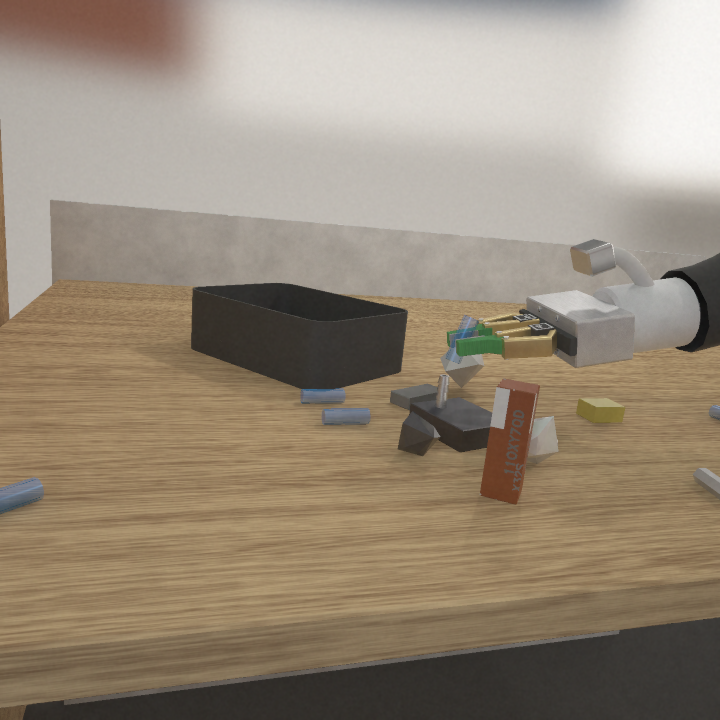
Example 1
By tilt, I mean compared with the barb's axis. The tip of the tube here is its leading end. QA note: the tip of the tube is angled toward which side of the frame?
Left
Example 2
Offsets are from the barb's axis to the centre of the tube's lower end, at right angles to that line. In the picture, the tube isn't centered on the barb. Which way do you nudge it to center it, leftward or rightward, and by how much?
Leftward, 4.9 mm
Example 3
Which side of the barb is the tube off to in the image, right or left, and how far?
Right, 4.9 mm
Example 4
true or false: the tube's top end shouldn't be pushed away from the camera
true
